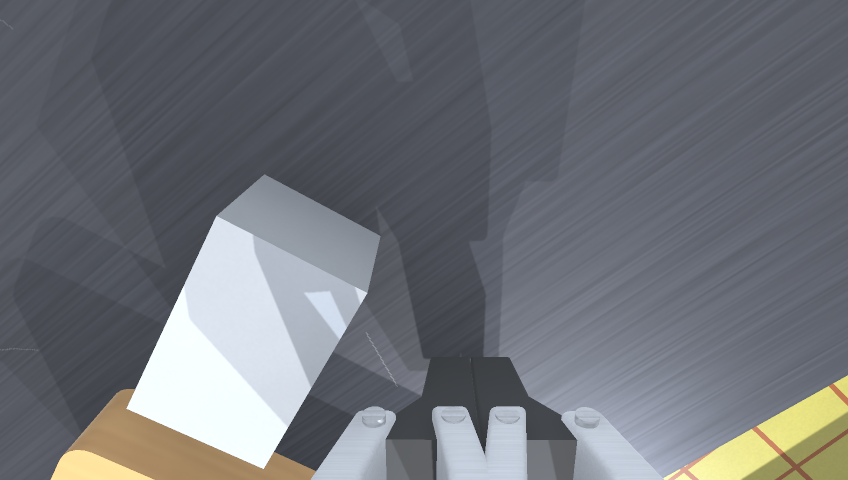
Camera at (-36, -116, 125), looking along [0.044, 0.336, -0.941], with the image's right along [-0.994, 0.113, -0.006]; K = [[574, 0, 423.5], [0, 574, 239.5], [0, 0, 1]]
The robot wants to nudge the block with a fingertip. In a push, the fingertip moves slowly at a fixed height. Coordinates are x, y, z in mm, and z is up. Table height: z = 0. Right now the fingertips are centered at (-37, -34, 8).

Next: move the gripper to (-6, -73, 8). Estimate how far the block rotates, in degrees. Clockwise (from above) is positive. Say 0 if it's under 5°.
-30
